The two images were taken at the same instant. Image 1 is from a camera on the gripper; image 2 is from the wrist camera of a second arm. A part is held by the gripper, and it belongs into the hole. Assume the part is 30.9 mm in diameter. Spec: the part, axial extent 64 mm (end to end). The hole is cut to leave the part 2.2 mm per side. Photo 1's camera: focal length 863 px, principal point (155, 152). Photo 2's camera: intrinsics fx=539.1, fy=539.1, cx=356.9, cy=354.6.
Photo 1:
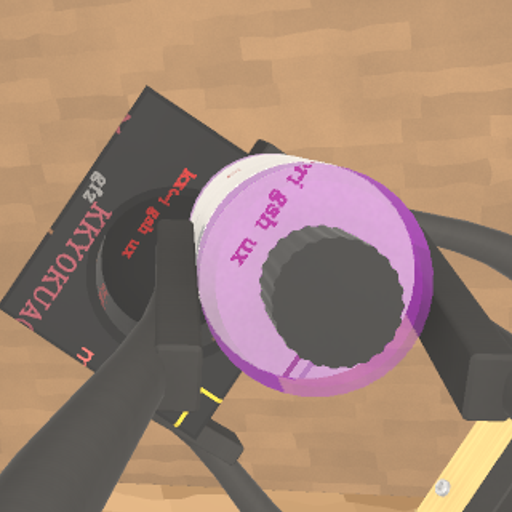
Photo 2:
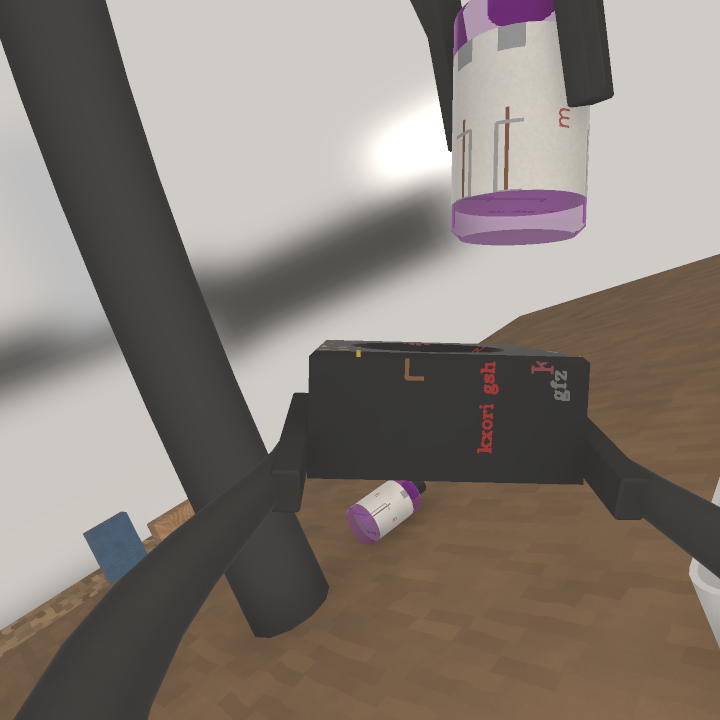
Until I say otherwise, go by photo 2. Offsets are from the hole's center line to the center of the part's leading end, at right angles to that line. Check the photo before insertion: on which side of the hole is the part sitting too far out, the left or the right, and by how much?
The right, 21 mm

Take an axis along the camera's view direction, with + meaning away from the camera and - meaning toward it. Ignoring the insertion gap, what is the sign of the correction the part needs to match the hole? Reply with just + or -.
+

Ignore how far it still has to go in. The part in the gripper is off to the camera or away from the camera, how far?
To the camera, 3 mm.
